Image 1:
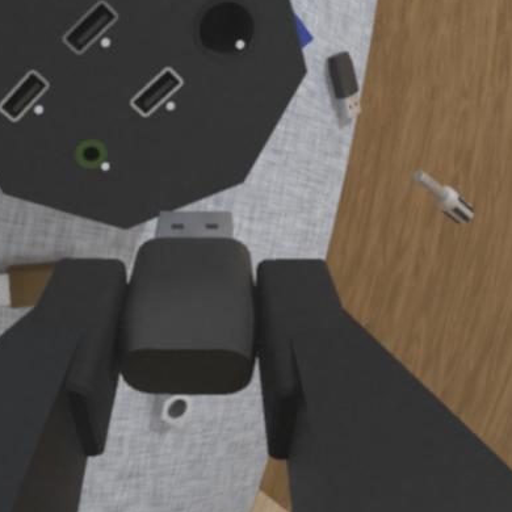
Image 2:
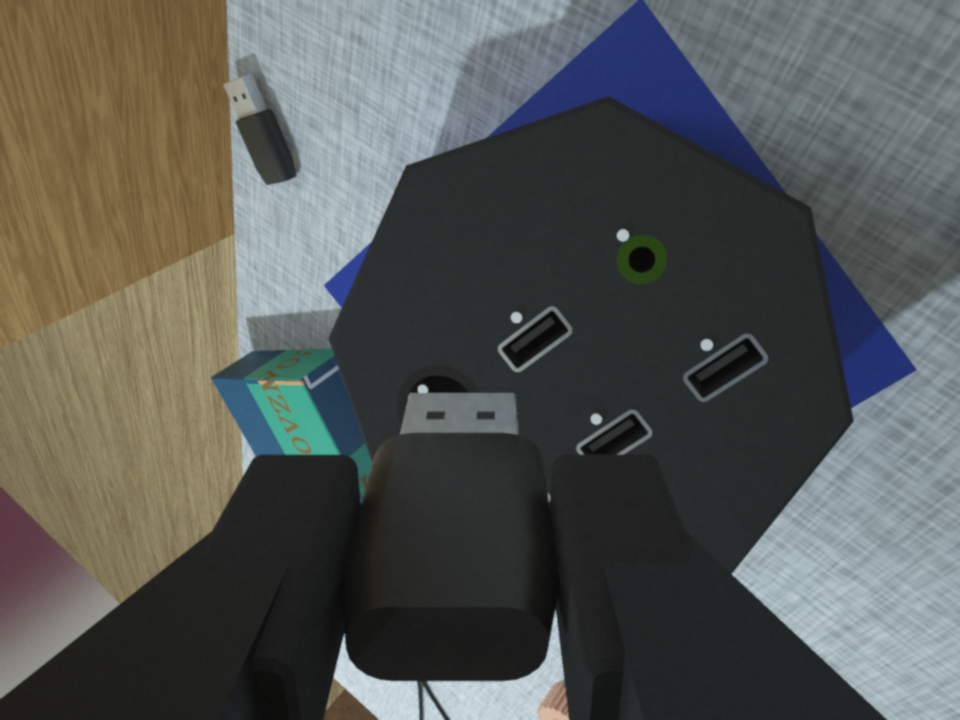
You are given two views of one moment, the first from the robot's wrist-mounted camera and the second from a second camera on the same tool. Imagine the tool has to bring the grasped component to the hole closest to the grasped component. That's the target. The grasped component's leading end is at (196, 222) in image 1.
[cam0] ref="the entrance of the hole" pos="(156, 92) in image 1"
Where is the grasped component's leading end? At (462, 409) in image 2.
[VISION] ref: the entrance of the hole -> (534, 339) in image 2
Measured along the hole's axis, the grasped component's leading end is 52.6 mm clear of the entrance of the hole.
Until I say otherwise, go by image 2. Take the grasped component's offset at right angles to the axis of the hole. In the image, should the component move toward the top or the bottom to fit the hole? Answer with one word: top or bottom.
bottom

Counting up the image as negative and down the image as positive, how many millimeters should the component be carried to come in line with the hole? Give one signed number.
+4.5 mm

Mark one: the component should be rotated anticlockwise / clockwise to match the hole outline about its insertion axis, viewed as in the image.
anticlockwise

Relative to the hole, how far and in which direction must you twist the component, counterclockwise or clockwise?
Twist it 40.7° counterclockwise.

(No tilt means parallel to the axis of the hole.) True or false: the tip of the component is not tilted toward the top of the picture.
False

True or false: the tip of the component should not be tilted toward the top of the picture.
True

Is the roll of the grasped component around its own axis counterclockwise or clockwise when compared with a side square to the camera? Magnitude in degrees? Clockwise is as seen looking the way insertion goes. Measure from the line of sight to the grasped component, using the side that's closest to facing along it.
Counterclockwise, 4.2 deg

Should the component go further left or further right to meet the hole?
left

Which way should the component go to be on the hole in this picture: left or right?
left

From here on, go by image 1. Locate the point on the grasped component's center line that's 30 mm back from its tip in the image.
(188, 341)

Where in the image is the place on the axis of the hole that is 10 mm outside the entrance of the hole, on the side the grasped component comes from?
(162, 105)

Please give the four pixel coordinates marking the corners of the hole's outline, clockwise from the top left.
(132, 102), (168, 69), (181, 82), (145, 114)

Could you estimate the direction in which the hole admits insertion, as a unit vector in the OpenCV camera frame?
[-0.24, -0.52, 0.82]

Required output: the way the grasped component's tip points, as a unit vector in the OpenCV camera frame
[0.00, -0.41, 0.91]

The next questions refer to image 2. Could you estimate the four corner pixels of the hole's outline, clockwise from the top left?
(500, 348), (552, 309), (569, 330), (517, 369)

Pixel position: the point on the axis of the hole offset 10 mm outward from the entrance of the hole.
(524, 353)

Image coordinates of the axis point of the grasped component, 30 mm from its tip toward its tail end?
(450, 593)

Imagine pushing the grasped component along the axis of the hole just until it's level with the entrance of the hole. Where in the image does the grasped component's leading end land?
(540, 316)

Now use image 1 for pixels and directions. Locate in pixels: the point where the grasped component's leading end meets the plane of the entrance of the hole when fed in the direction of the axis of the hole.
(153, 109)
